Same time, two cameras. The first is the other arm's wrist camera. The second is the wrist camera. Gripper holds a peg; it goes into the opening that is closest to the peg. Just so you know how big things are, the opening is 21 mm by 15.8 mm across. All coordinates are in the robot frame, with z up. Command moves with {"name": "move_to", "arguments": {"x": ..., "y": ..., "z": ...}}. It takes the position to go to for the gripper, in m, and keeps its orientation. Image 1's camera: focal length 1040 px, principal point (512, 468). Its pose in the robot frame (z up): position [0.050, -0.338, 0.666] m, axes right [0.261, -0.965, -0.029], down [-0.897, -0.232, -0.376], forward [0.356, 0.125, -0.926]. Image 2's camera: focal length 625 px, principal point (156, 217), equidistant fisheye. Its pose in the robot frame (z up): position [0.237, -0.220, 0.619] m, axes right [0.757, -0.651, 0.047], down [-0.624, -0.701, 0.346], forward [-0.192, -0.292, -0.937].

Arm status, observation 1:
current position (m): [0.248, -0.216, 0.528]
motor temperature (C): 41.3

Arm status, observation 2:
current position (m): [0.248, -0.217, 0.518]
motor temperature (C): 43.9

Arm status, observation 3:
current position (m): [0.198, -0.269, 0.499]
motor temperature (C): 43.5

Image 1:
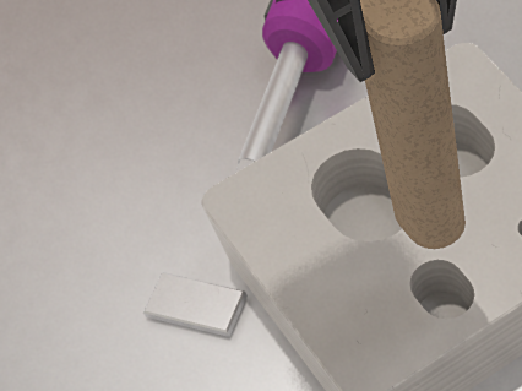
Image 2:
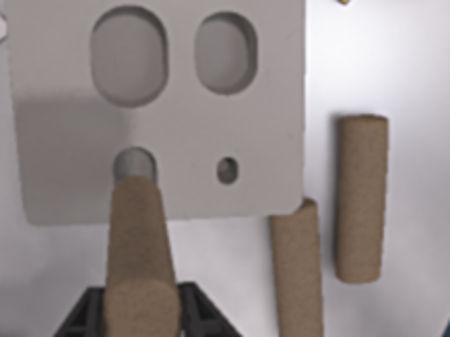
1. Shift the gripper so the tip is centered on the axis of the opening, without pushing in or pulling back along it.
{"name": "move_to", "arguments": {"x": 0.198, "y": -0.269, "z": 0.499}}
